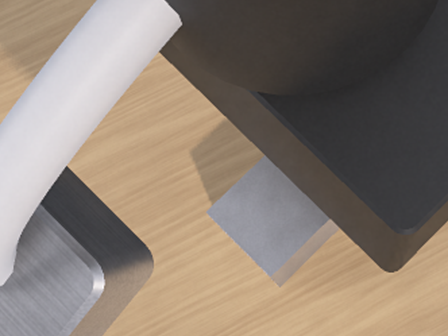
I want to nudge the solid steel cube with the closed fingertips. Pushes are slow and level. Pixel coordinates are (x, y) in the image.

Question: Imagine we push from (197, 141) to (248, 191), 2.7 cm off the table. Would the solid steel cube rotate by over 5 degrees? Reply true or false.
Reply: false
